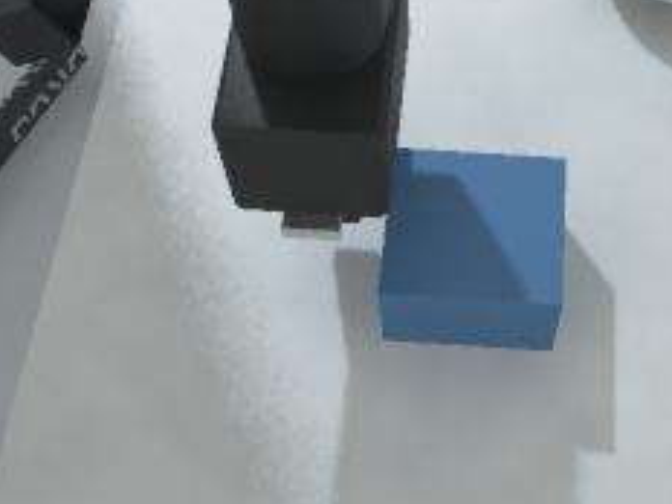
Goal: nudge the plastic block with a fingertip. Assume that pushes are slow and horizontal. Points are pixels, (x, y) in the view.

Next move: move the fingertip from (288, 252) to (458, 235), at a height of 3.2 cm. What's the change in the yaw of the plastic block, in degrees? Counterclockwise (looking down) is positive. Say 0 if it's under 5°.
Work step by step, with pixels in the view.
In the view, it goes mostly right.
The center of mass is at (473, 250). Projected to the push's height, it's at (474, 234).
The push's line passes through the center of mass.
Pushing right, through the center of mass, slides it with almost no turn.
Answer: 0
